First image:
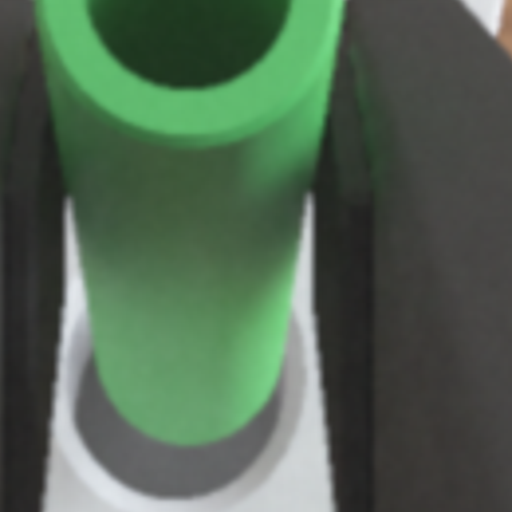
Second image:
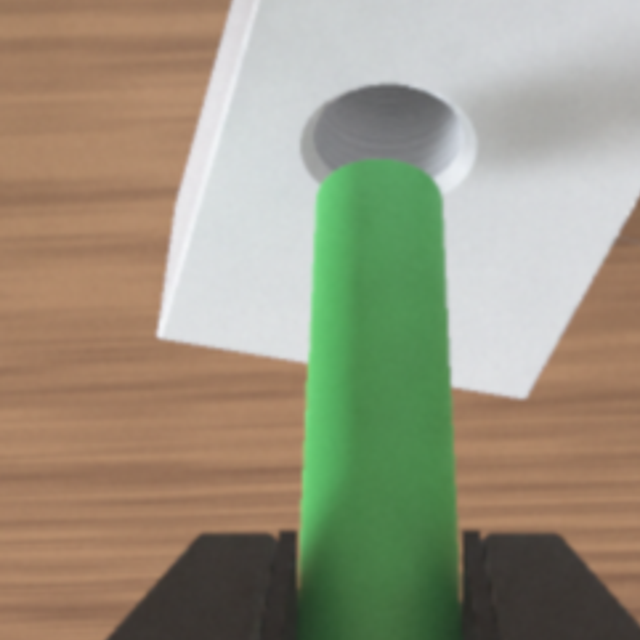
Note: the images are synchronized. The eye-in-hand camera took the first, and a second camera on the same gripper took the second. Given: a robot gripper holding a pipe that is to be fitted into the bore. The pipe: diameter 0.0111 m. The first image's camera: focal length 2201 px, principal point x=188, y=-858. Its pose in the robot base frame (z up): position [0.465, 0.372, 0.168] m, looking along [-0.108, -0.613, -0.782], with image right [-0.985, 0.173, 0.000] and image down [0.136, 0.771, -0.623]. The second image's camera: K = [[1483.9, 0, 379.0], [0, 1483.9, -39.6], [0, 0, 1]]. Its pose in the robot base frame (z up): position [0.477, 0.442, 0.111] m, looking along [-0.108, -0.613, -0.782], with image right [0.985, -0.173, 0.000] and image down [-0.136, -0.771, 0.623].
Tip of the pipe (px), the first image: x=188, y=335
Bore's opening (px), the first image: x=175, y=368
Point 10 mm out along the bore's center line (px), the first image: x=174, y=335
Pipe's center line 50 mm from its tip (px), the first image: x=188, y=89
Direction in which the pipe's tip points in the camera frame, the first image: [0.00, 0.62, 0.78]
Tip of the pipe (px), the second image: x=379, y=203
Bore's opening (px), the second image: x=388, y=147
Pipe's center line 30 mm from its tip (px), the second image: x=379, y=522
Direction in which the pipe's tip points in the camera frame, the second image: [0.00, -0.62, 0.78]
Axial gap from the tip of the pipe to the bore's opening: 6.0 mm
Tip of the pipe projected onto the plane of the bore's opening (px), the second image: x=379, y=153
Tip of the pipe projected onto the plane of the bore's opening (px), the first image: x=188, y=355

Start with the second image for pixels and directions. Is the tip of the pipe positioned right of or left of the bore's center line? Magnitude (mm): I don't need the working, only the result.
Left, 0.8 mm

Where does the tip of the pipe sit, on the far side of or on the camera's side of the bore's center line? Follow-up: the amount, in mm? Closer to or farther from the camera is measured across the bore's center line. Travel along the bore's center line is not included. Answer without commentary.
Far side, 0.7 mm
